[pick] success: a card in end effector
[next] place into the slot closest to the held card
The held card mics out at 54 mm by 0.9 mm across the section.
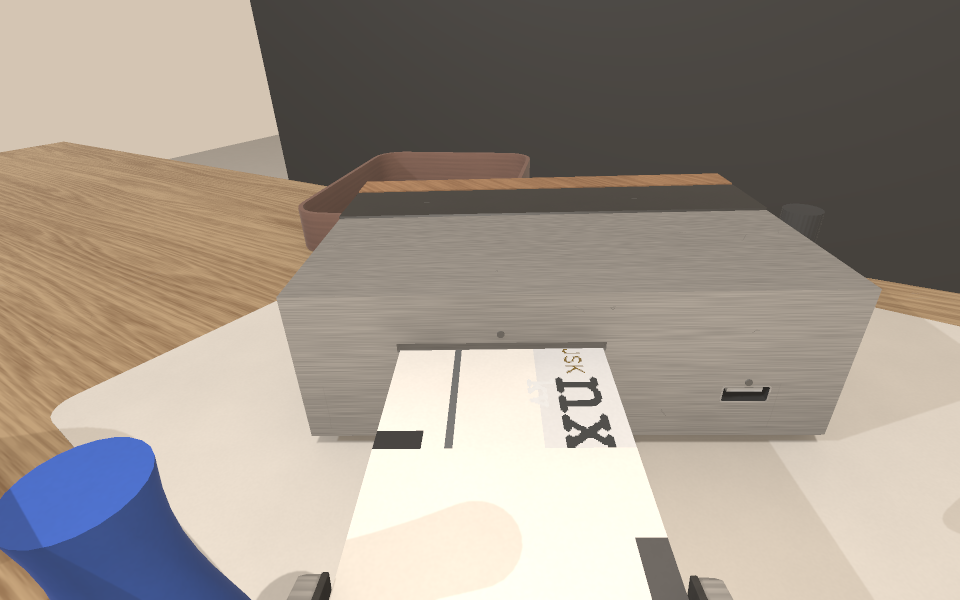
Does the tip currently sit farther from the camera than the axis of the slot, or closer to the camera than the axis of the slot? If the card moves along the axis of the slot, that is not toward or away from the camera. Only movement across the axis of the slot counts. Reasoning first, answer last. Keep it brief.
Tip at [500, 350], slot at [500, 347]
Gap along the axis ≈ 0.3 mm
Pushed straight in, it lands at [500, 349]
Its miss has a component of 2.3 px farther from the camera
Scale that way ≈ 3.09 px/mm
Offset = 2.3 / 3.09 = 0.7 mm
Answer: Farther
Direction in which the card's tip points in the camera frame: [0.02, -0.47, 0.88]
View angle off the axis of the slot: 35°
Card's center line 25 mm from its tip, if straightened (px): [501, 415]
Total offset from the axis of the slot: 0.8 mm
